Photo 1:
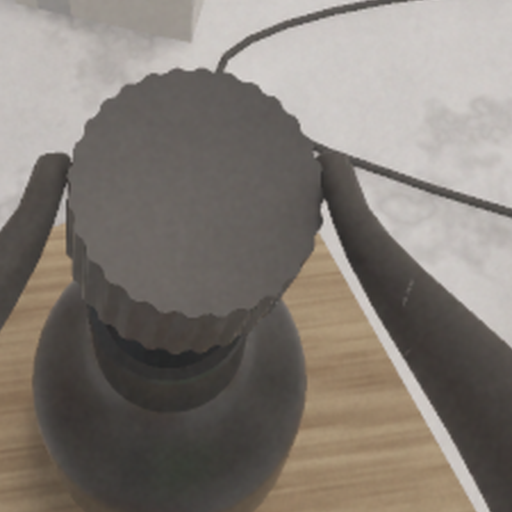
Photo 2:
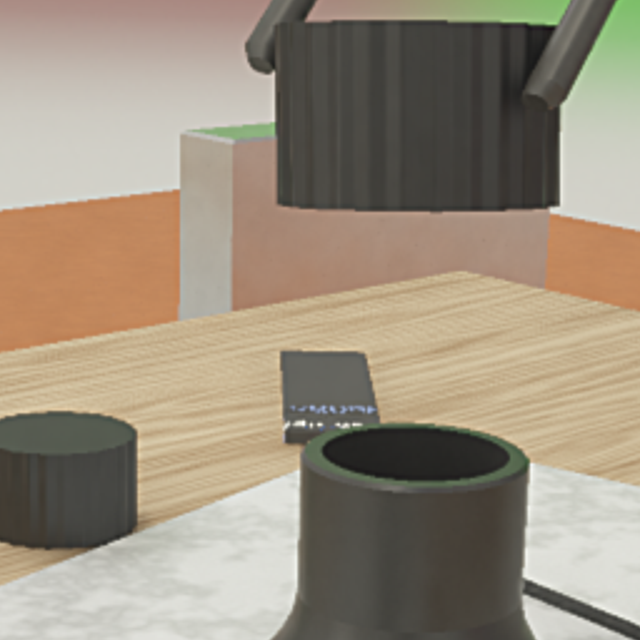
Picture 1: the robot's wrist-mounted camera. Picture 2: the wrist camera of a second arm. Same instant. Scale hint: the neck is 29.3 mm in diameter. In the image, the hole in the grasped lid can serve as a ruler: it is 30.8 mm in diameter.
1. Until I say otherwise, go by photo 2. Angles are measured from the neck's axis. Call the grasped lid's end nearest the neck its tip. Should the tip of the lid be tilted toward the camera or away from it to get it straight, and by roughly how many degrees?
Away from the camera, 7°

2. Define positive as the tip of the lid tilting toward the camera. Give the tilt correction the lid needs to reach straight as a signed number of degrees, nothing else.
-7

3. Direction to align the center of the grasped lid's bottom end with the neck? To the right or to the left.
right

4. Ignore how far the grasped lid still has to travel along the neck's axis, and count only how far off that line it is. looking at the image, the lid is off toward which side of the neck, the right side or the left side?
the left side

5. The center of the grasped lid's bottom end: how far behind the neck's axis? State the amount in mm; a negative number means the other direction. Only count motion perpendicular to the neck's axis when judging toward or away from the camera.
1.9

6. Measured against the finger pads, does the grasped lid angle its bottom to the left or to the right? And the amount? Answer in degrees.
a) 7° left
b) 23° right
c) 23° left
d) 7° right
d

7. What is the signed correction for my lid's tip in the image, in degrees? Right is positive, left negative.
-2°

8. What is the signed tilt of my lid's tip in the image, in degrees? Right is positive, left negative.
2°

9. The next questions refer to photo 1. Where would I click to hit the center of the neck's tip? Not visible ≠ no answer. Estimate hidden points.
(169, 298)

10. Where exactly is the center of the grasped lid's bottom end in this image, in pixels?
(180, 234)

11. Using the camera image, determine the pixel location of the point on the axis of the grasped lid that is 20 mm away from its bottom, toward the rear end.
(196, 189)

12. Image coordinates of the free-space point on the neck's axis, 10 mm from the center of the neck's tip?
(169, 278)

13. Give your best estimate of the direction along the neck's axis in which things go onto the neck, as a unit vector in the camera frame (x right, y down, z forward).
[-0.02, 0.59, 0.81]

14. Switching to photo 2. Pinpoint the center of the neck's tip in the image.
(415, 453)

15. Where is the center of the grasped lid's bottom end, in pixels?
(418, 205)

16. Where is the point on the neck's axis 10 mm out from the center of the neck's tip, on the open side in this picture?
(419, 377)

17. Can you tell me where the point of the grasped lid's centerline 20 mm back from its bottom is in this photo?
(418, 40)

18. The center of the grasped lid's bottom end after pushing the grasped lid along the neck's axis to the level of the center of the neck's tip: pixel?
(408, 448)

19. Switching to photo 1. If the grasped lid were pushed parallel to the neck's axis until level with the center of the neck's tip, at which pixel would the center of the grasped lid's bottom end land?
(179, 305)
